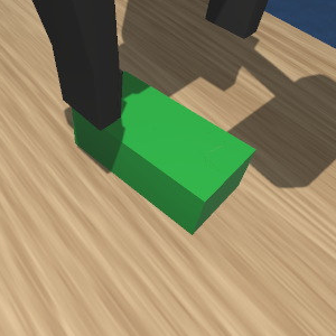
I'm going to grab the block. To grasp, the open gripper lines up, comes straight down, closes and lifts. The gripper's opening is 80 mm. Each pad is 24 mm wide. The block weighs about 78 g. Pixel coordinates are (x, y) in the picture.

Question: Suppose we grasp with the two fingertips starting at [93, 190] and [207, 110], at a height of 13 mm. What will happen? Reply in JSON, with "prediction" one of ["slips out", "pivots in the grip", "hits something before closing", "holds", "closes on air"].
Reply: {"prediction": "holds"}
